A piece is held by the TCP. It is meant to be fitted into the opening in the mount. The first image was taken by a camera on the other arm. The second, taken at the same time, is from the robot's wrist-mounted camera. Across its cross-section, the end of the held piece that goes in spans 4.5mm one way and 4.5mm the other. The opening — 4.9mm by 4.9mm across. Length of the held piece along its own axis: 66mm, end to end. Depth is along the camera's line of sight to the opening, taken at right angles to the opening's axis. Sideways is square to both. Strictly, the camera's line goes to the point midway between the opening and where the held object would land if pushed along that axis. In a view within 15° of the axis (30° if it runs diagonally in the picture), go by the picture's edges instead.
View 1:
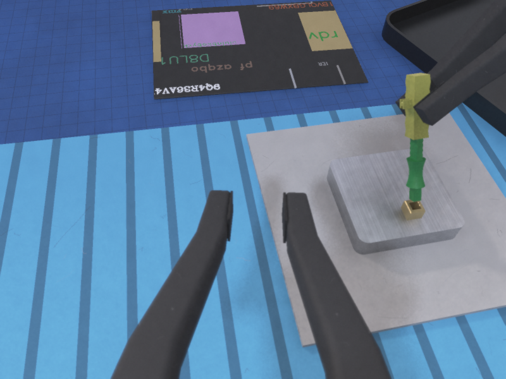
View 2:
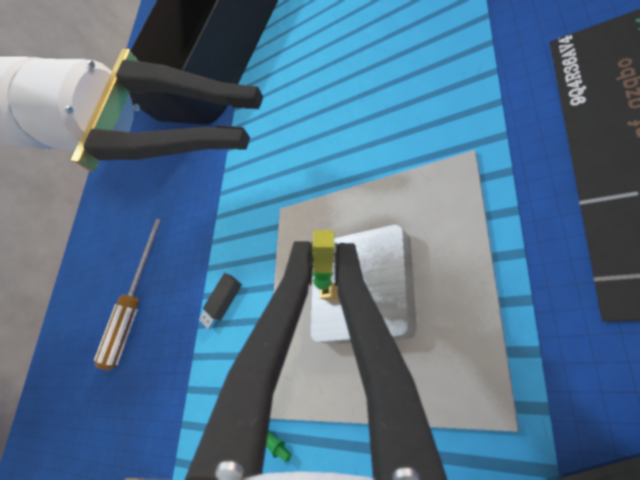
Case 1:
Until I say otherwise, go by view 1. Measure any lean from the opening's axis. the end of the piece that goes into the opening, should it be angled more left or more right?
left
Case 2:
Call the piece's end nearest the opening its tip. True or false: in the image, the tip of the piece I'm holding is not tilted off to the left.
True
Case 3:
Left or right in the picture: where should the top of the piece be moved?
Right
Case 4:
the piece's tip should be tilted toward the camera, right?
no
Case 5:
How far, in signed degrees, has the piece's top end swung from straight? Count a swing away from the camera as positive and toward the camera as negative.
+25°
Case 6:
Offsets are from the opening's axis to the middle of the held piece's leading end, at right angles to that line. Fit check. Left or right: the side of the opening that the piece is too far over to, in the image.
Left
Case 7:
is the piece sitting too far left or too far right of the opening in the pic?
too far left
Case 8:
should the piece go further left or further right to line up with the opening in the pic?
further right
